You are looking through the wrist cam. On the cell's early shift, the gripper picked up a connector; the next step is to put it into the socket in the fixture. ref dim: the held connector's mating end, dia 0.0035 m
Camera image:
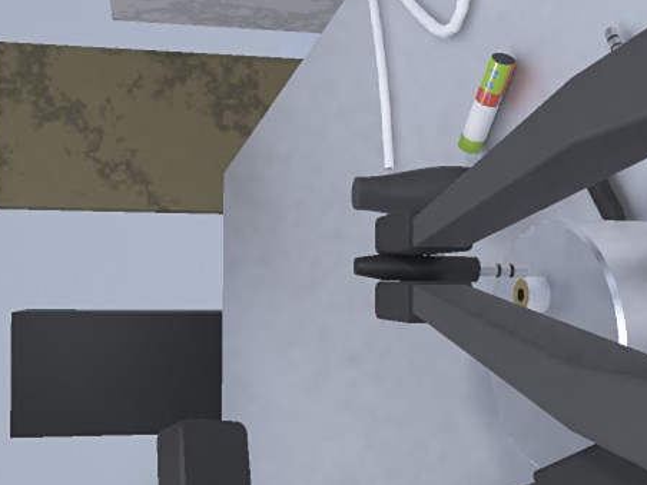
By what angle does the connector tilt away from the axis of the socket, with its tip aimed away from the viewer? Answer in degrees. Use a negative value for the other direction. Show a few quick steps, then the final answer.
If it were straight, the connector would be seen about 61° from end-on
It's seen about 63° from end-on
Its back end leans 63 - 61 = 2° away from the viewer, so its tip points toward the viewer
=> -2

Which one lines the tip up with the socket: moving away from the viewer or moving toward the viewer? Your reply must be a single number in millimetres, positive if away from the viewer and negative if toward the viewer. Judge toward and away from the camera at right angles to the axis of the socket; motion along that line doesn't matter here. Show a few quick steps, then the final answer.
Tip at [526, 271], socket at [520, 294]
Gap along the axis ≈ 3.7 mm
Pushed straight in, it lands at [540, 271]
Its miss has a component of 19.0 px toward the viewer
Scale that way ≈ 1.92 px/mm
Offset = 19.0 / 1.92 = 9.9 mm
=> 9.9

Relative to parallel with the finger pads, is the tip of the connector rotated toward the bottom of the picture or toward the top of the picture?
down

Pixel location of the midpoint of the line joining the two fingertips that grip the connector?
[405, 268]

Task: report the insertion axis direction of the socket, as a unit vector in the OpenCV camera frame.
[0.99, 0.01, 0.16]

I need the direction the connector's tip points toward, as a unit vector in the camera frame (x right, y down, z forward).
[0.99, 0.03, 0.14]

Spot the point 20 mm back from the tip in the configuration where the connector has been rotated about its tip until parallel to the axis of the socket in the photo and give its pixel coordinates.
[453, 270]
